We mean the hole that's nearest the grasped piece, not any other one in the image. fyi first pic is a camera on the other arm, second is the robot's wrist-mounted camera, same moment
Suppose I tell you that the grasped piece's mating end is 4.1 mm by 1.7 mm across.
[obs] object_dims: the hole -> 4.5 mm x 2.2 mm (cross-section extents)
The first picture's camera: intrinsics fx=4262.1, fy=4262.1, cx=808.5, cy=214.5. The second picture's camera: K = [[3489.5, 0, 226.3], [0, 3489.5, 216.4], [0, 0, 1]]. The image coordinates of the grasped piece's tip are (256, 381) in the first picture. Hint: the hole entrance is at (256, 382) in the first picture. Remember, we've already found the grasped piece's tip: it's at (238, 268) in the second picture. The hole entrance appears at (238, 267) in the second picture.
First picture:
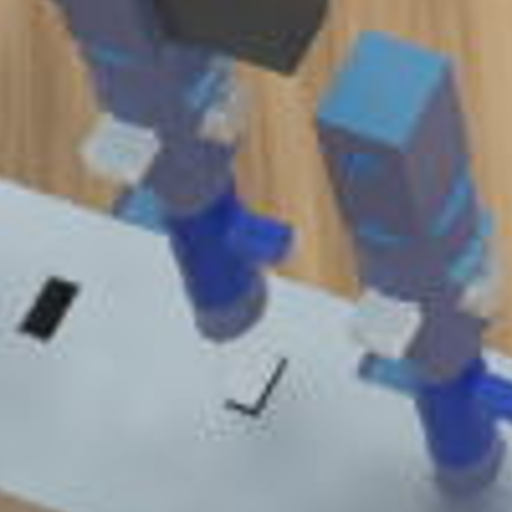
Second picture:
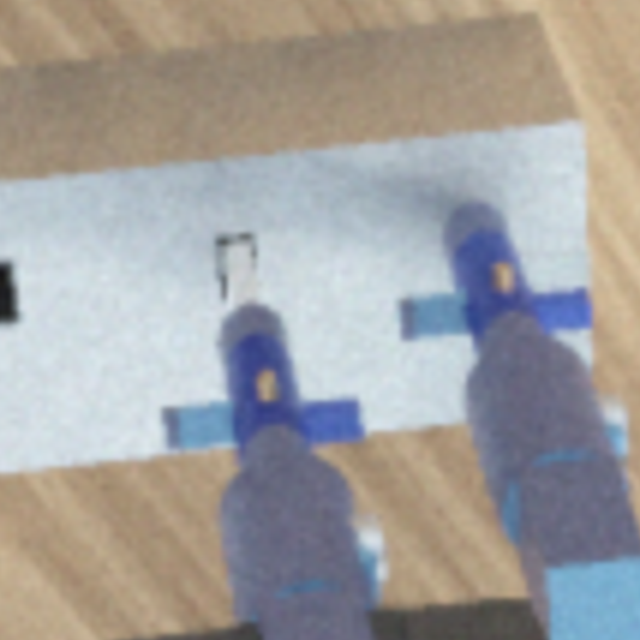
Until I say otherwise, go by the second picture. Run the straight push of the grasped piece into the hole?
Yes. It's lined up and straight, so slide it straight in.
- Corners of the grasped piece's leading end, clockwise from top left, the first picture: (258, 353), (280, 361), (254, 410), (231, 401)
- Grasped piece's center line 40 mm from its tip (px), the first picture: (151, 50)
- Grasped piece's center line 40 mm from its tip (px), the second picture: (303, 598)
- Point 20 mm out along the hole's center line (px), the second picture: (267, 418)
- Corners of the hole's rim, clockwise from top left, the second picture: (219, 239), (252, 235), (256, 296), (224, 299)
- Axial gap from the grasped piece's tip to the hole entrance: 0.1 mm
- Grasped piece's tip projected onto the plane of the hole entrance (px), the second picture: (238, 267)
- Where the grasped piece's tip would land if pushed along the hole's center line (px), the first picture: (256, 382)

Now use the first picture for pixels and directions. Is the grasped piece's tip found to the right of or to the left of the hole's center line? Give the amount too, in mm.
0.0 mm
